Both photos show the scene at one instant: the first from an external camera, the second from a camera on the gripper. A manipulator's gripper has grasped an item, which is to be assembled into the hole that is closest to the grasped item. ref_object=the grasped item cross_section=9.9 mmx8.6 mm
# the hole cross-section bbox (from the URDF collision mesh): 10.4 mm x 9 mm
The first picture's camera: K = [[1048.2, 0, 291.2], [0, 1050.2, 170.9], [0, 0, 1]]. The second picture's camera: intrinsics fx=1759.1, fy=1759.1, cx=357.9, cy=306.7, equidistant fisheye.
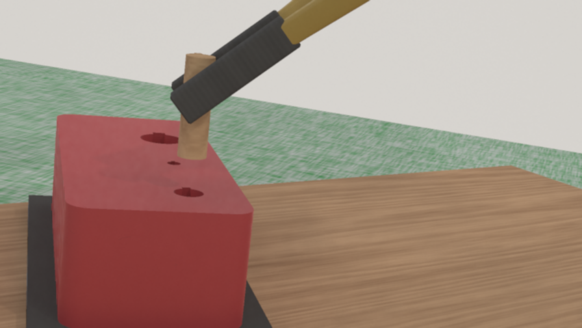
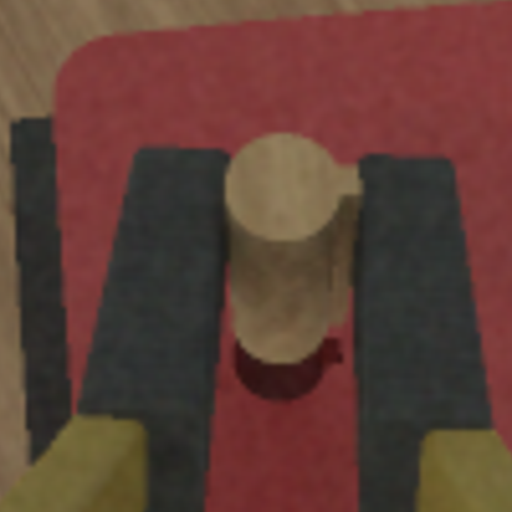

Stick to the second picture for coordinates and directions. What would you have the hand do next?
It's lined up and straight, so slide it straight in.
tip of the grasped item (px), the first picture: [191, 156]
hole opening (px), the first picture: [188, 192]
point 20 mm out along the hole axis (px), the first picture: [194, 126]
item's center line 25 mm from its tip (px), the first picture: [199, 71]
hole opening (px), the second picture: [279, 356]
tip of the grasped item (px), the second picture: [280, 318]
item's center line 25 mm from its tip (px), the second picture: [282, 210]
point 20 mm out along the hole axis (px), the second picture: [280, 284]
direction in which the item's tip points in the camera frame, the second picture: [-0.05, 0.33, 0.94]
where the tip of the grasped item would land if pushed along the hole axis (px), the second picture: [280, 356]
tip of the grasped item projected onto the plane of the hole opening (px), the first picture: [188, 192]
